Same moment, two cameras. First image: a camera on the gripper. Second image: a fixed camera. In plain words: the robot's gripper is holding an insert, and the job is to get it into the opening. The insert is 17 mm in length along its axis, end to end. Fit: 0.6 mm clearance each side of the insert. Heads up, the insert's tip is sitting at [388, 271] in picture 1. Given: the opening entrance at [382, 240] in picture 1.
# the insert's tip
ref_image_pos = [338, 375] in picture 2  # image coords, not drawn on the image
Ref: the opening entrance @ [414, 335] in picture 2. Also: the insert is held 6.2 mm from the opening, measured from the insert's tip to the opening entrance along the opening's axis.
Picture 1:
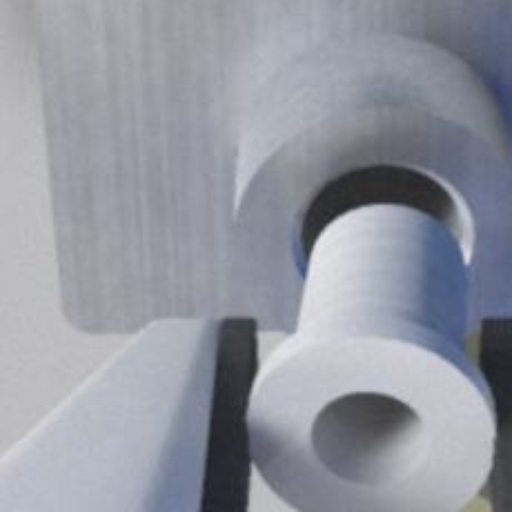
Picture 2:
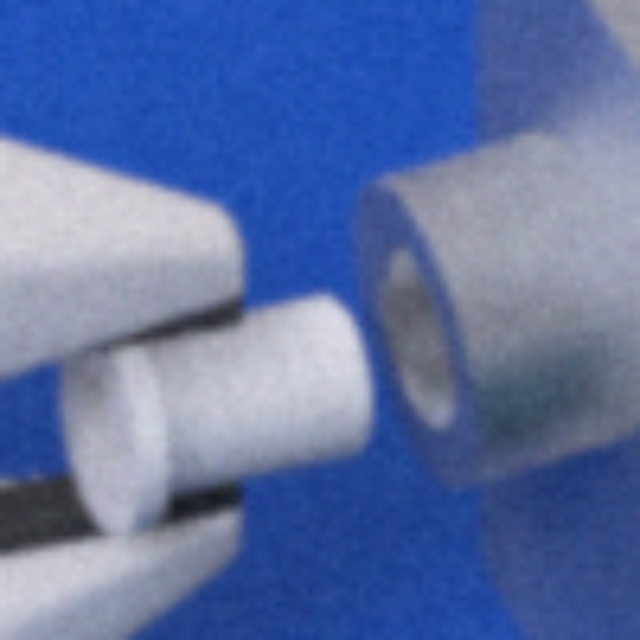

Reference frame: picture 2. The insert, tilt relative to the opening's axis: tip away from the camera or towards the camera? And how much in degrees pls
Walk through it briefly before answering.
If it were straight, the insert would be seen about 75° from end-on
It's seen about 69° from end-on
Its rear end leans 75 - 69 = 6° towards the camera, so its tip points away from the camera
Answer: 6° away
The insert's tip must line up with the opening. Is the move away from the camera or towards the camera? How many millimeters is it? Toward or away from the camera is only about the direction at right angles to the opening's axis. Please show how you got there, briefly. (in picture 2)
Picture 2: tip at [338, 375], opening at [414, 335]
Picture 1: tip at [388, 271], opening at [382, 240]
Let g be the gap along the axis, d the offset away from picture 2's camera, and s the offset downward in picture 2
s ≈ 1.1 mm
In picture 2 it looks 5.6 mm out along the axis: 0.96 g + 0.28 d = 5.6
In picture 1 it looks 0.2 mm across the axis (right is positive): 0.63 d + 0.78 s = 0.2
Solving: g = 6.1 mm, d = -1.0 mm
Answer: 1.0 mm away
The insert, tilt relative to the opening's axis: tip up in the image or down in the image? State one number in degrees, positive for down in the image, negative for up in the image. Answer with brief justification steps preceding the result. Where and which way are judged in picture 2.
Tip at [338, 375]
10 mm back along its center line: [198, 405]
If it were straight, that would be at [197, 419]
The difference has a component of 13.5 px up in the image
At about 15.26 px/mm, that's 13.5 / 15.26 = 0.9 mm
Its rear end leans asin(0.9 / 10) = 5° that way, so its tip points down in the image
Answer: 5
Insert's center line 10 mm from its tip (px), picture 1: [378, 363]
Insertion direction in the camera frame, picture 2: [0.89, -0.23, 0.40]
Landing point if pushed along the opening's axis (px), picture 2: [423, 349]
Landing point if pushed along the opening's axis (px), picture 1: [383, 223]
